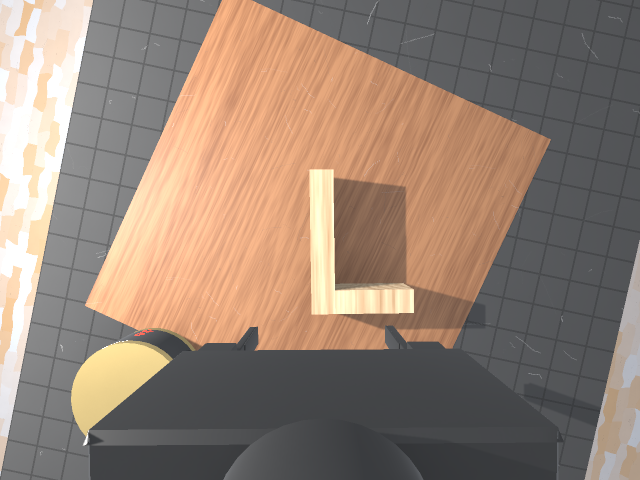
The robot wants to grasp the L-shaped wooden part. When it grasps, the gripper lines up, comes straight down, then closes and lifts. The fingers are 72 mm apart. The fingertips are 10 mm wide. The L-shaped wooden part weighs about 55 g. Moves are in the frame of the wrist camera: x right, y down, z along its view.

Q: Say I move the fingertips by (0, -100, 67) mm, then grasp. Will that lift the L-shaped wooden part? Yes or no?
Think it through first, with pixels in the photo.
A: Open fingertips: (276, 182) and (365, 181)
Their height above the table: 17 mm
Way in: clear.
The fingers overlap it by 13 mm from their tips.
Width at the pads: 17 mm
Once gripped, the pads press on it head-on.
Weight: about 55 g
Center of mass: (339, 261), 66 mm horizontally from the middle of where it's gripped
The pads can hold that.
Answer: Yes
